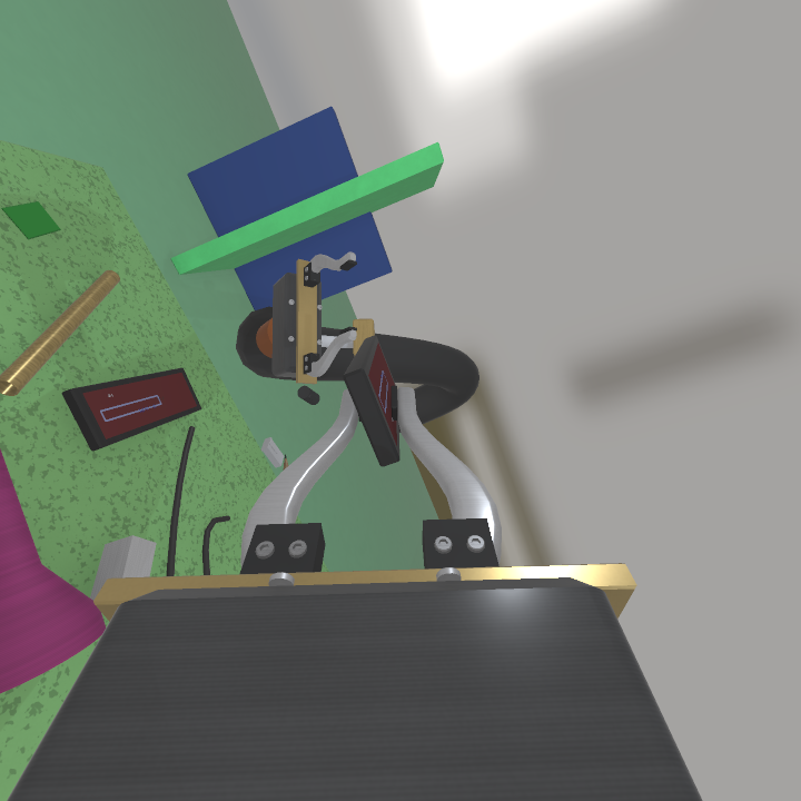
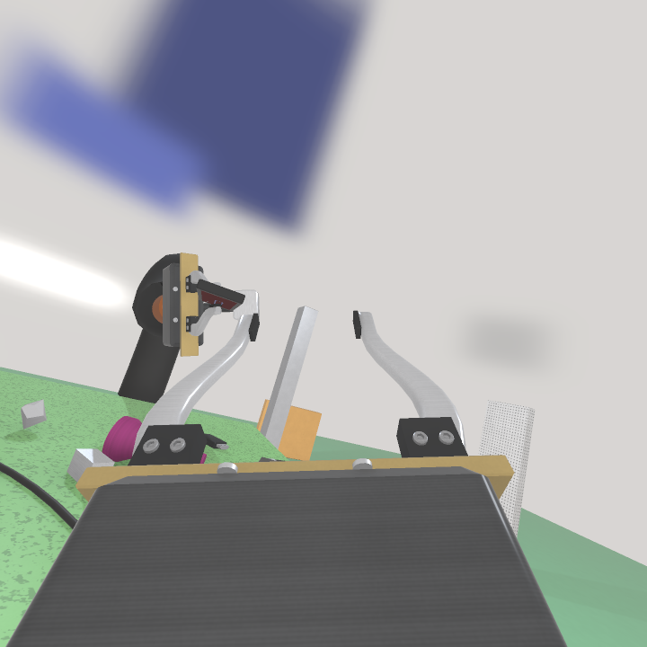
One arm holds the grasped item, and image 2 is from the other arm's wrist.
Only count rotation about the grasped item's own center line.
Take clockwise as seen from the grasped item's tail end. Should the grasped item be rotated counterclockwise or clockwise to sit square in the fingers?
Clockwise
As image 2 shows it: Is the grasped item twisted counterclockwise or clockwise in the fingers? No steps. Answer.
Clockwise
